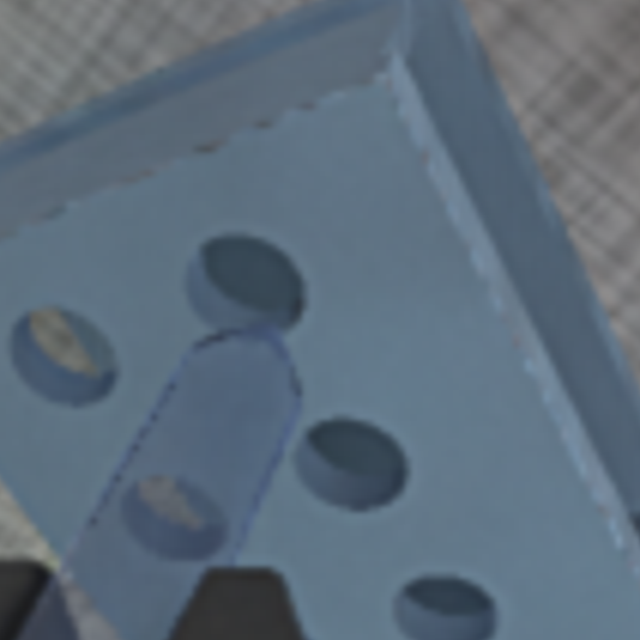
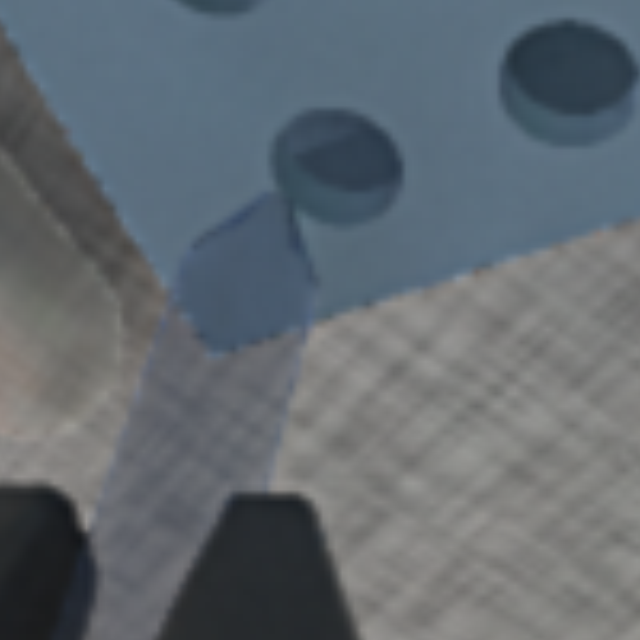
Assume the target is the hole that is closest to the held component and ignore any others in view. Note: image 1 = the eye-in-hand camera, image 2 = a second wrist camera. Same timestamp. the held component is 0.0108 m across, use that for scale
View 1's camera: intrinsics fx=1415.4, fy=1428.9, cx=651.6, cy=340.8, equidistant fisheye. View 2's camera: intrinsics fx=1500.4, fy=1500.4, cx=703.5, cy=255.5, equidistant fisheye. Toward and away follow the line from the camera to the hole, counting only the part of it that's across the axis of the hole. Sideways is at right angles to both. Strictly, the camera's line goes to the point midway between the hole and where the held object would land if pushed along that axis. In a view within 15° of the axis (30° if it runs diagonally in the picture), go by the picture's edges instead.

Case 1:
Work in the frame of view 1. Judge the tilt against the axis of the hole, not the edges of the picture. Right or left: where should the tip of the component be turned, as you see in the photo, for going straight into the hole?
left
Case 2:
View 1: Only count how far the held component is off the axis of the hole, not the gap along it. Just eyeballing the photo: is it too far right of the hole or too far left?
It's too far right.
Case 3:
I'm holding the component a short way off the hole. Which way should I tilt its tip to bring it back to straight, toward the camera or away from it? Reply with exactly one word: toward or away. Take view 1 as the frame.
toward
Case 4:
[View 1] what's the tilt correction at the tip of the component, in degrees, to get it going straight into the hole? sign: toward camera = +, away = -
+5°
